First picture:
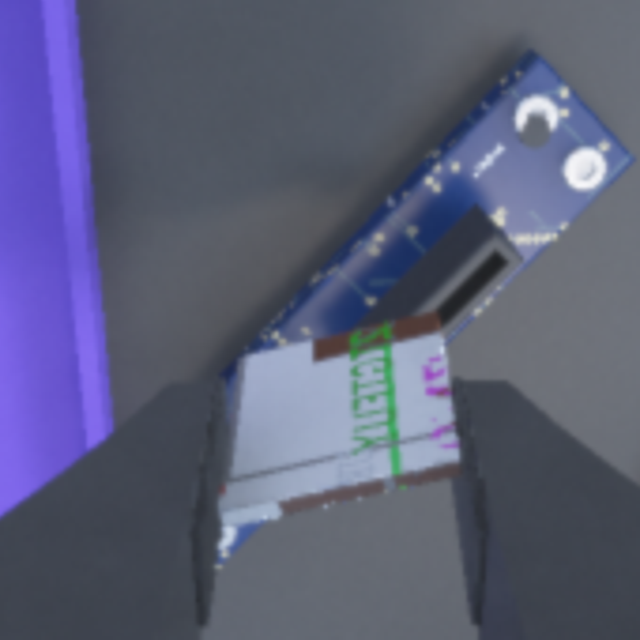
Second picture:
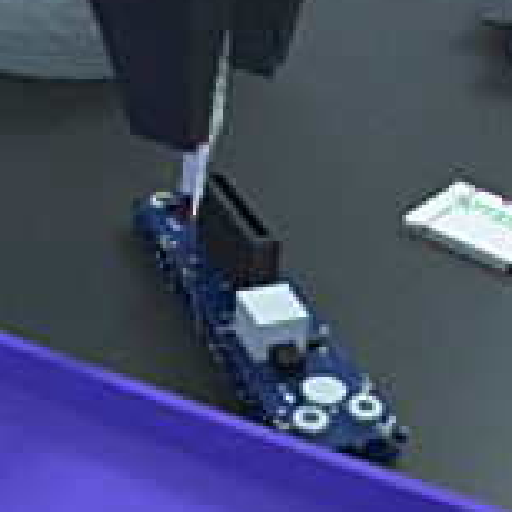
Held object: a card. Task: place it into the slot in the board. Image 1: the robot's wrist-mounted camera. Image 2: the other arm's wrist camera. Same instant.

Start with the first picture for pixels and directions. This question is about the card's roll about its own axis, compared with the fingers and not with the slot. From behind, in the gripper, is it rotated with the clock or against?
against

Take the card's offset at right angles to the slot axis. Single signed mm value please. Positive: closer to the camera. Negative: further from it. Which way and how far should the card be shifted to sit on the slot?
-5.7

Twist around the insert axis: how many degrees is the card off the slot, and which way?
31.1°, clockwise

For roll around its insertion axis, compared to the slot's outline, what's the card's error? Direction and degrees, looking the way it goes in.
Clockwise 31.1°

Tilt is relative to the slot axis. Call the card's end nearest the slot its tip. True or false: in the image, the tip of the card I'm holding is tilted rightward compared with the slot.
True

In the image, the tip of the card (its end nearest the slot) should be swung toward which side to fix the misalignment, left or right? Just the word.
left

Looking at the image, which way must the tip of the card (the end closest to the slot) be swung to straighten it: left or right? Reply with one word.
left

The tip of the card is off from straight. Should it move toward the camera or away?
away

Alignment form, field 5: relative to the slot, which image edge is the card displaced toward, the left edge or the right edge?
Left edge
